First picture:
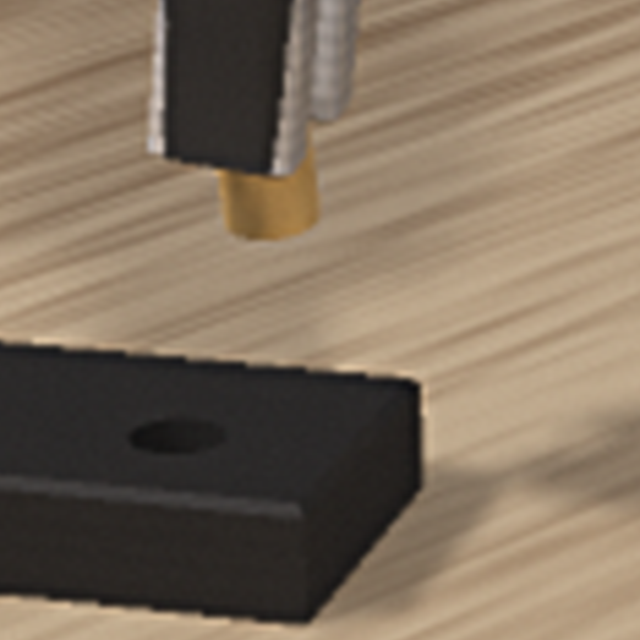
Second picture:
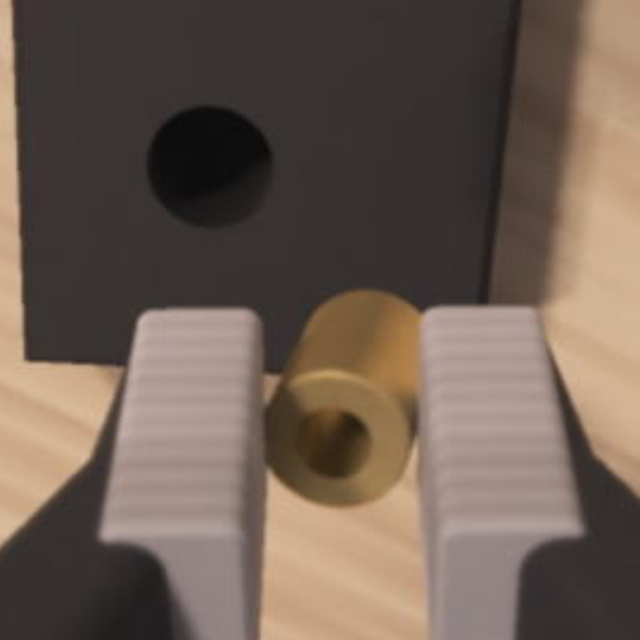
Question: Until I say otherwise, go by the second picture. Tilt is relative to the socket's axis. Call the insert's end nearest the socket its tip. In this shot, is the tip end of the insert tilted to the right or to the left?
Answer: It's tilted to the right.
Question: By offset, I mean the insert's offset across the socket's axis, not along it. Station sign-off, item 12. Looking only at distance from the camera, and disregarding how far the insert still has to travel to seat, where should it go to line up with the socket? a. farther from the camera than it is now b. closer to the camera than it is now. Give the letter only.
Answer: b
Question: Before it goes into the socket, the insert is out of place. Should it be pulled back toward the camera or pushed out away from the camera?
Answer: Pulled back
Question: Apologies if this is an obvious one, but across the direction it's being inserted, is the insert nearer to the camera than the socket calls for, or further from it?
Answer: further
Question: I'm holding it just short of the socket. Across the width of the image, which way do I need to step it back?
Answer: To the left.
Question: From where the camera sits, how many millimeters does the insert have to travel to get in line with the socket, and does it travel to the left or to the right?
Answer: 16.1 mm, to the left
